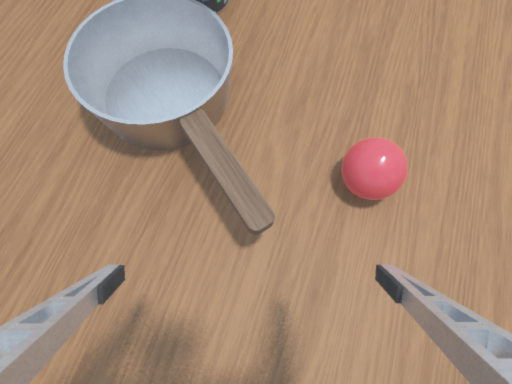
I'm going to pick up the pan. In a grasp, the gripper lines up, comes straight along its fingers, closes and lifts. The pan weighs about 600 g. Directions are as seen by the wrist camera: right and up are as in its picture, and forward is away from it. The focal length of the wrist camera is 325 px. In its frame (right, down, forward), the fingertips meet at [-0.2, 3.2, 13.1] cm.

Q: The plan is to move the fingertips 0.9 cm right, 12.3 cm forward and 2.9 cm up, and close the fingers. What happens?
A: It swings in the fingers, since they grip too far from its center of mass.

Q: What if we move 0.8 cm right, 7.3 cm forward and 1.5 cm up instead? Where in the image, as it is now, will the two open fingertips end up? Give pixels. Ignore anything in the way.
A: [185, 220] and [345, 220]

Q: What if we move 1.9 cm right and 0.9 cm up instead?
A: [172, 250] and [422, 250]

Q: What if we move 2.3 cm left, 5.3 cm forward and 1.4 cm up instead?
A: [123, 223] and [301, 224]

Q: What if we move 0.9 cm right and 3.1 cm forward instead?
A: [168, 256] and [370, 256]

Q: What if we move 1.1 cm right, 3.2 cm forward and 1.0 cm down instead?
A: [172, 276] and [373, 276]

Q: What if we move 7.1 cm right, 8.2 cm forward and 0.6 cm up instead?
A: [283, 231] and [436, 231]

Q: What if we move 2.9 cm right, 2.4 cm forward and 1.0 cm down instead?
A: [206, 281] and [417, 280]

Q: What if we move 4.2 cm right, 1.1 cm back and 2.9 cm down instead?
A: [227, 358] and [498, 357]
